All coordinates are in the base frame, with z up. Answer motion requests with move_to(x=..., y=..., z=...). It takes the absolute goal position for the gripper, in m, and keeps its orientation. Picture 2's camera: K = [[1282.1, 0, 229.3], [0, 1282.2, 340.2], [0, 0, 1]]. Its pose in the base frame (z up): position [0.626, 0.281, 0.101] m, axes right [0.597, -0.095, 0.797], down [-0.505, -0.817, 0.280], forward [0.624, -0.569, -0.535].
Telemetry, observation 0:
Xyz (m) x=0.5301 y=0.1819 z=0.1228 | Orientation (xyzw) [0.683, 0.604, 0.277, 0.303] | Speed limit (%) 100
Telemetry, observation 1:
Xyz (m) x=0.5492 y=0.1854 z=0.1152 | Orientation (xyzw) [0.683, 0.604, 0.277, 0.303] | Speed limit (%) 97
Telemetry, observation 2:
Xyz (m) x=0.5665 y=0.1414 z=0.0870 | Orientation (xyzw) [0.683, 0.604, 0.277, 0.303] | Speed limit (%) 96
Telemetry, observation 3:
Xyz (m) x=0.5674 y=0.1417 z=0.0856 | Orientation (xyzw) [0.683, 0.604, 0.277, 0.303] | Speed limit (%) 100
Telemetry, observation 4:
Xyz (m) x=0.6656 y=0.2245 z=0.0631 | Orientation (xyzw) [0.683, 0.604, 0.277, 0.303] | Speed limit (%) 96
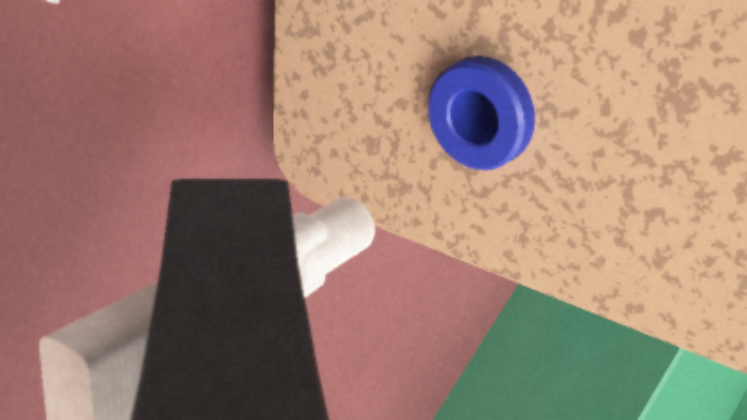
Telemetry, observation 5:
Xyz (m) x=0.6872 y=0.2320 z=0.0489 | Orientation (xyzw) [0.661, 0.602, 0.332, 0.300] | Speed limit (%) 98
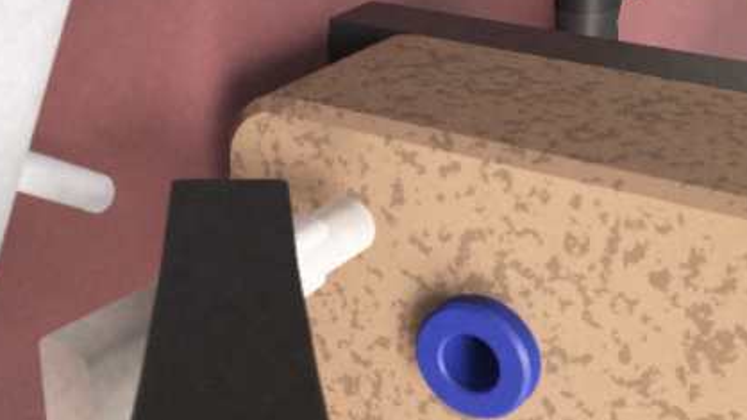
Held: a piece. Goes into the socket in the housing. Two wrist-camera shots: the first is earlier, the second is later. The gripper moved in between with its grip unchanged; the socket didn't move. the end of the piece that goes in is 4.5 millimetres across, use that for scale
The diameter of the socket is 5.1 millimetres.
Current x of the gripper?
0.6872
